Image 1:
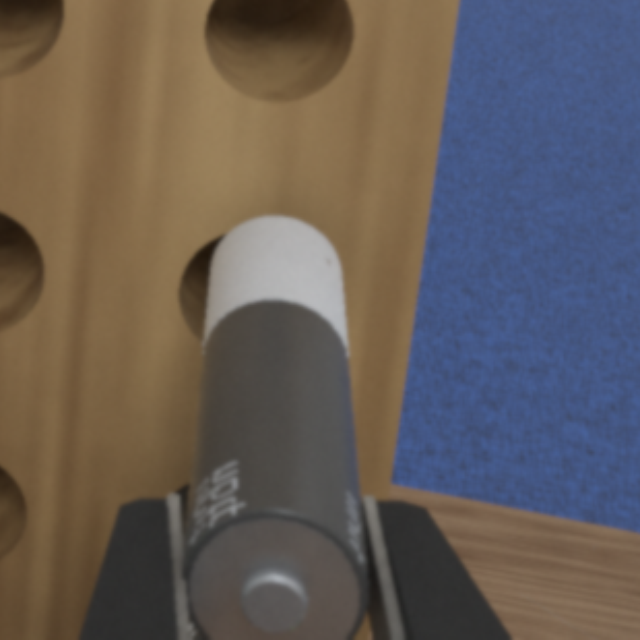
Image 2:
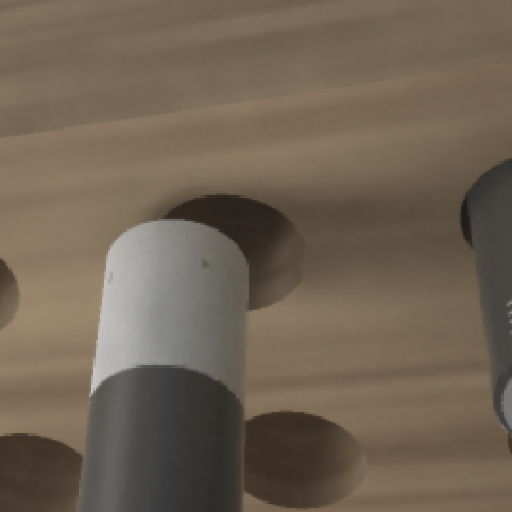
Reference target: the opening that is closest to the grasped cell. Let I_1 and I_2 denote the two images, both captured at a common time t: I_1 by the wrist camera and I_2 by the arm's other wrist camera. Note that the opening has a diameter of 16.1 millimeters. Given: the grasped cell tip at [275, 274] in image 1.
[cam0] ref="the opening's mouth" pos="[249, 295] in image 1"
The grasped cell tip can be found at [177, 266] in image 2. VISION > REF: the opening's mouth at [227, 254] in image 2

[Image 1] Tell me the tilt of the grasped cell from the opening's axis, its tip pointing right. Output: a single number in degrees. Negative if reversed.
5
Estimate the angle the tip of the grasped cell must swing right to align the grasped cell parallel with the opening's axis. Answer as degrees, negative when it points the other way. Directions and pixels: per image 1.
-5
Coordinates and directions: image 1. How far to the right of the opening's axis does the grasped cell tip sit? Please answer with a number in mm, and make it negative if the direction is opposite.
3.2
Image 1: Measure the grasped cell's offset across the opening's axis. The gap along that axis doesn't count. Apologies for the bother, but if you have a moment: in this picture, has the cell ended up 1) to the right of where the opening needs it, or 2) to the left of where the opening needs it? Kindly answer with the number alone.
1
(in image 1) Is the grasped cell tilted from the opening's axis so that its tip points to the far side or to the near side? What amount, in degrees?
Far side, 1°
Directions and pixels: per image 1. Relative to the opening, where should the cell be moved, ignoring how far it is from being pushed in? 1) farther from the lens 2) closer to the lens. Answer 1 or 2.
1
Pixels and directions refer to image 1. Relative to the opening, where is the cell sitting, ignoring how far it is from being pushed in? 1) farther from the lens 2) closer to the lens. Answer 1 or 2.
2
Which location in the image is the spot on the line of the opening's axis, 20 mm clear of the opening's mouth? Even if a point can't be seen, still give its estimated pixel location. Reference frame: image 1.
[264, 397]
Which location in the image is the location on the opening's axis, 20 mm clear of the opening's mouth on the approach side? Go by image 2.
[216, 402]
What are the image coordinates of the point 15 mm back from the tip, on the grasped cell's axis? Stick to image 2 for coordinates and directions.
[168, 386]
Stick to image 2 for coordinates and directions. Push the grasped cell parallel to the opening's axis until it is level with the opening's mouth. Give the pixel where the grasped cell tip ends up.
[179, 244]
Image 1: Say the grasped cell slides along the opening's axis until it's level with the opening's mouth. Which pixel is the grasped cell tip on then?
[273, 260]
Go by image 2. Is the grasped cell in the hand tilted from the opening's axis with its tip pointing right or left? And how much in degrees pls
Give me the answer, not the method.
Left, 2°
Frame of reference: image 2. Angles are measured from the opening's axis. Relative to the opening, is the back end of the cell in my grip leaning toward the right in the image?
Yes
